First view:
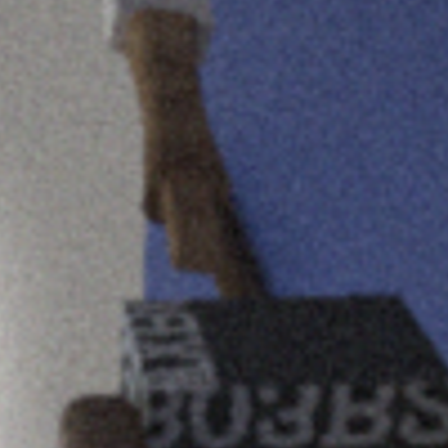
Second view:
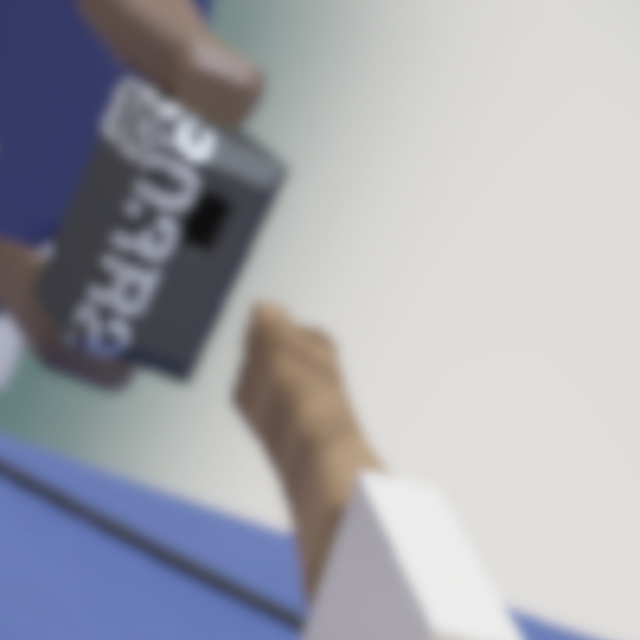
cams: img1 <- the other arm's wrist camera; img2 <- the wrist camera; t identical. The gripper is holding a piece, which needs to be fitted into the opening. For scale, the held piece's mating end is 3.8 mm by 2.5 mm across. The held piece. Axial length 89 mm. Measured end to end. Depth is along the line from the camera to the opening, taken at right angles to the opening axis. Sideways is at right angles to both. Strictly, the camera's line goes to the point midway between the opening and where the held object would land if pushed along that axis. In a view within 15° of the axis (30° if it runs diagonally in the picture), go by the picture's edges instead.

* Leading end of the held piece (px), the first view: (197, 260)
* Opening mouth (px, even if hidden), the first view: (203, 364)
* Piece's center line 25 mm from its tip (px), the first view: (175, 125)
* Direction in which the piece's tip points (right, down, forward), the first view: [-0.07, 0.58, -0.81]
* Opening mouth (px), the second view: (204, 222)
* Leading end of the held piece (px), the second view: (262, 326)
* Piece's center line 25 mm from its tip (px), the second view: (314, 442)
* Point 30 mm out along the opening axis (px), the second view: (321, 334)
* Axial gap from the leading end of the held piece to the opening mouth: 20 mm
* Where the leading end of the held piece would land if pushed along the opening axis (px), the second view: (190, 252)
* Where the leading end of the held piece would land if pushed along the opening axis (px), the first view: (239, 363)
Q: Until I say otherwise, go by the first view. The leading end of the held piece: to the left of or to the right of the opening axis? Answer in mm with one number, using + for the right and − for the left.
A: 2
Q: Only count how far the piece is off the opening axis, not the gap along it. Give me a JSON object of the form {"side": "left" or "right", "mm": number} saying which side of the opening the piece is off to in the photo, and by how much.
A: {"side": "right", "mm": 2}
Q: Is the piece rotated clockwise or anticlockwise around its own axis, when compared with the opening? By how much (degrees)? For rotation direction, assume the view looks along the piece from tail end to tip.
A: 9° anticlockwise
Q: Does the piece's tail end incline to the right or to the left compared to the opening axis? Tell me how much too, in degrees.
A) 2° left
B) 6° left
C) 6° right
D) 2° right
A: C
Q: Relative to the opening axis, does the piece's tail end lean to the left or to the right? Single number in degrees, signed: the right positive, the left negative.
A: 6
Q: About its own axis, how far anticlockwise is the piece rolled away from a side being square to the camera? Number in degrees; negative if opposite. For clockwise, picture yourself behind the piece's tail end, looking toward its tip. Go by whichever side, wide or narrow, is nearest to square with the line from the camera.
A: 21
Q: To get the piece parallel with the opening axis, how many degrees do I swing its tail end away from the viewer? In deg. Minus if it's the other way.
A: 6
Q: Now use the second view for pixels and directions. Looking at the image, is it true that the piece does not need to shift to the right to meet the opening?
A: No
